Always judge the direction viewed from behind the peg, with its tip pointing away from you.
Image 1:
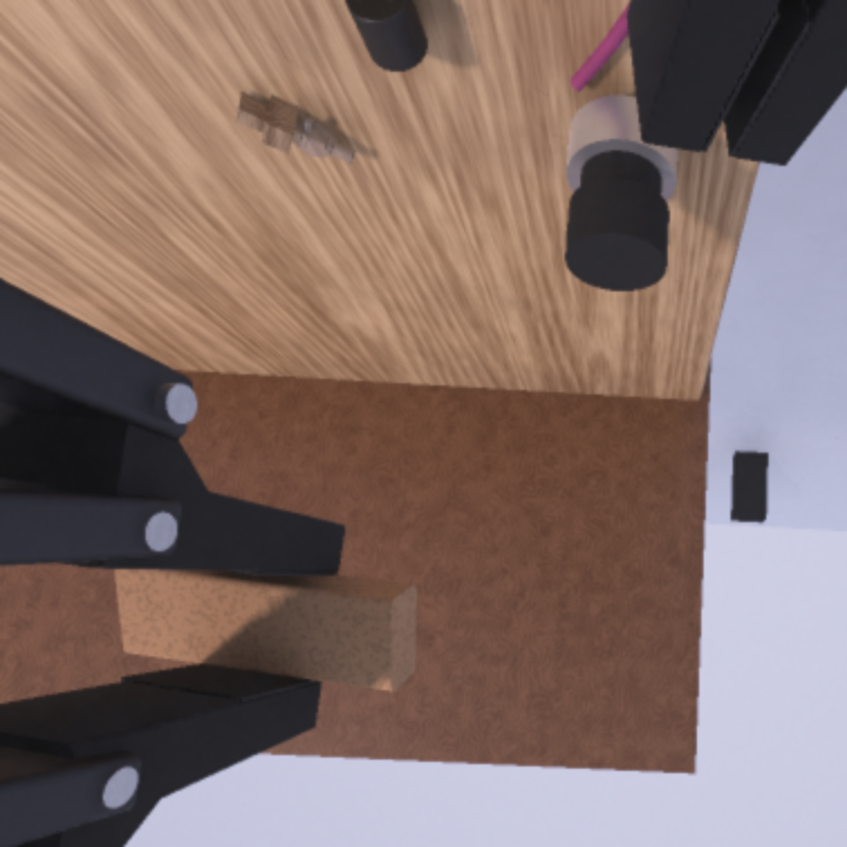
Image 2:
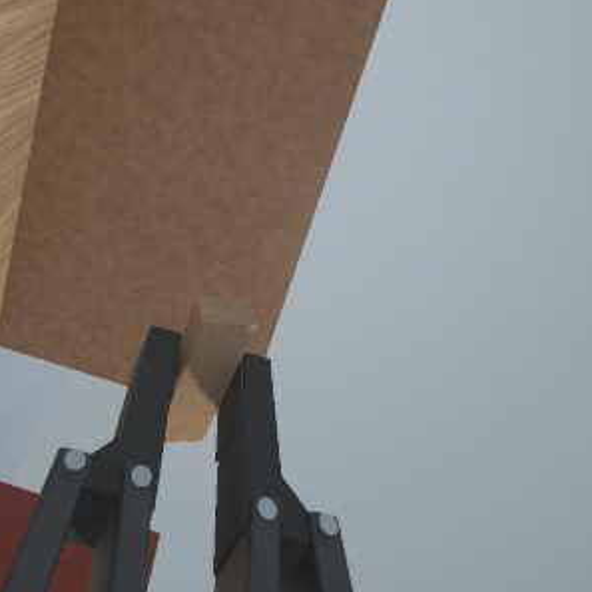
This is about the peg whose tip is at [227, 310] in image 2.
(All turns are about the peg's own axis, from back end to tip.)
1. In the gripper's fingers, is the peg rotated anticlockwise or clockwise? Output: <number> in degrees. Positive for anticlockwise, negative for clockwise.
-17
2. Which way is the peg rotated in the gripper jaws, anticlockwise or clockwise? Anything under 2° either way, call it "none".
Clockwise
